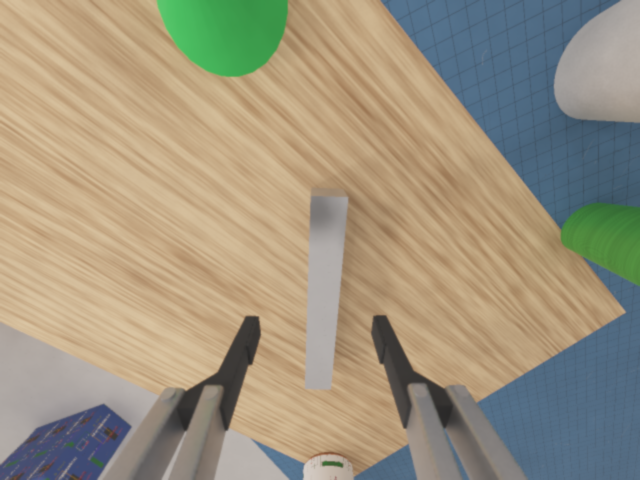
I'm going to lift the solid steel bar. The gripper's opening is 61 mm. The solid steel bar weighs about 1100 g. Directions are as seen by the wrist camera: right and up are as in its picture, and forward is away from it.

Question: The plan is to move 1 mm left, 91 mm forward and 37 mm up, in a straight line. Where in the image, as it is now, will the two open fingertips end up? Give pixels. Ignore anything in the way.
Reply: [283, 250] and [348, 250]

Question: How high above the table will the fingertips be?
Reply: -17 mm

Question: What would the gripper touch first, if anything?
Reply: The table
